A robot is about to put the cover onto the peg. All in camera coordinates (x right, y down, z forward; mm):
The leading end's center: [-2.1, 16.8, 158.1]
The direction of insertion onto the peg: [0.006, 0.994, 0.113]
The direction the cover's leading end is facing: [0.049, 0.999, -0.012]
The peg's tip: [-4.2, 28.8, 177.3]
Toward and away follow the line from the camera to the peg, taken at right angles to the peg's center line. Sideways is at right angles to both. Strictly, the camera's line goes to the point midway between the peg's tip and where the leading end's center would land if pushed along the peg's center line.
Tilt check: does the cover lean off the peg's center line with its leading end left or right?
right
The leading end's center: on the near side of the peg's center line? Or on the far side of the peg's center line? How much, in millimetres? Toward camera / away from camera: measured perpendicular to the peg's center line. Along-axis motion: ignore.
17.7 mm to the near side
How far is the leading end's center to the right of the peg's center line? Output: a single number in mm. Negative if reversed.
1.8
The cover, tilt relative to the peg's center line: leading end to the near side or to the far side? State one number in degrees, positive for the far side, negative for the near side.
-7.2
